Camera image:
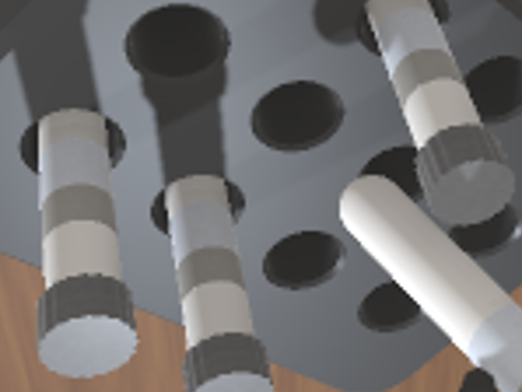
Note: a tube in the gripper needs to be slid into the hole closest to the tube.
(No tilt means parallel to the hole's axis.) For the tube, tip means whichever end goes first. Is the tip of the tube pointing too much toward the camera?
Yes
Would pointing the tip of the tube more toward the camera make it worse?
Yes
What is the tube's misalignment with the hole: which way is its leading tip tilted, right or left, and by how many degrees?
Left, 21 degrees
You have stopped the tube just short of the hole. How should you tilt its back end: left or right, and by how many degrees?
Left, 21°
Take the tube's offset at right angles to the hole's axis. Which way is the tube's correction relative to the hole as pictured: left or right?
Left
